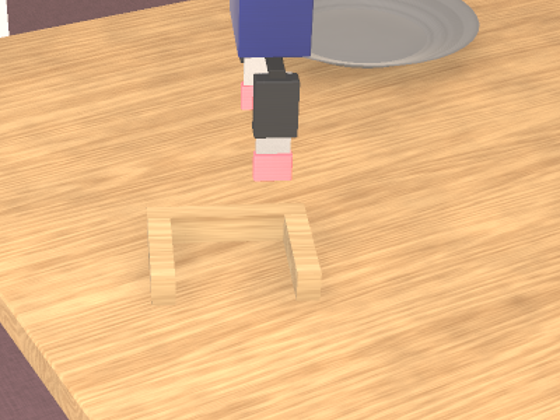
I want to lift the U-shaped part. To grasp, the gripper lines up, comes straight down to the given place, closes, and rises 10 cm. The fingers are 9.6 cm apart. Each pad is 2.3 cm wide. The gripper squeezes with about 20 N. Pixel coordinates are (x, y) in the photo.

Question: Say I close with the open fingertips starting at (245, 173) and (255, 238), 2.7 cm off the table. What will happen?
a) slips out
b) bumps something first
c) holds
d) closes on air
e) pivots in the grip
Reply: d
